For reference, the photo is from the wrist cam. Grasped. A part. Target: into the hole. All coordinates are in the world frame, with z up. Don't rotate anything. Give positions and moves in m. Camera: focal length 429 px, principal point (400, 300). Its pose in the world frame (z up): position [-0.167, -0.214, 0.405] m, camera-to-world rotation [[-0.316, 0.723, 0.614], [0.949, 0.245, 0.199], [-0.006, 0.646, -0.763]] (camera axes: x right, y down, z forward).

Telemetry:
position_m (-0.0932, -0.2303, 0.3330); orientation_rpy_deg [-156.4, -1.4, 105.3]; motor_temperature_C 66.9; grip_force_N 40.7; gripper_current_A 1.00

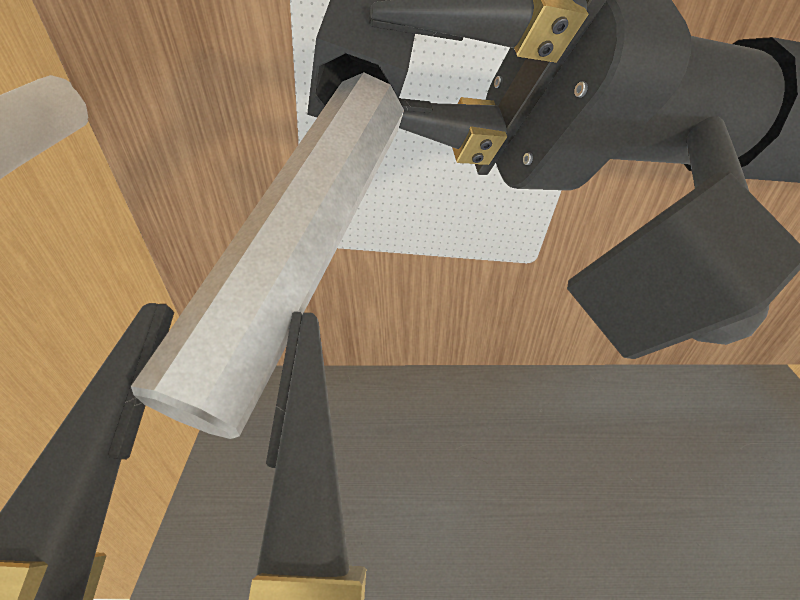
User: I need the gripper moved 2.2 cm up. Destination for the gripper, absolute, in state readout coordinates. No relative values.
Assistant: (-0.0932, -0.2303, 0.3550)
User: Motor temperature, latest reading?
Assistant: 66.9 C
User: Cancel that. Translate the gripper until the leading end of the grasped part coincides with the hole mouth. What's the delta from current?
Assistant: (-0.0010, -0.0064, -0.0019)
